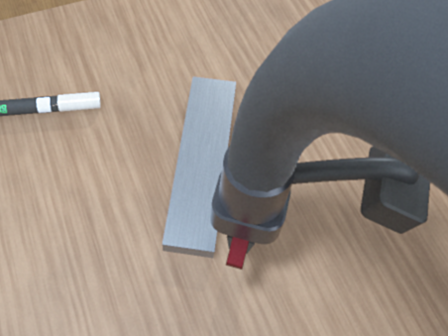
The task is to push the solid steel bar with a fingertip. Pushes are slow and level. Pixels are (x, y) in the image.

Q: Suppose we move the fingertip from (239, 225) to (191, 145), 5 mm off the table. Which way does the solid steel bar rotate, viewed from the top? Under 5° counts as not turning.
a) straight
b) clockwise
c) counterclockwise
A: b
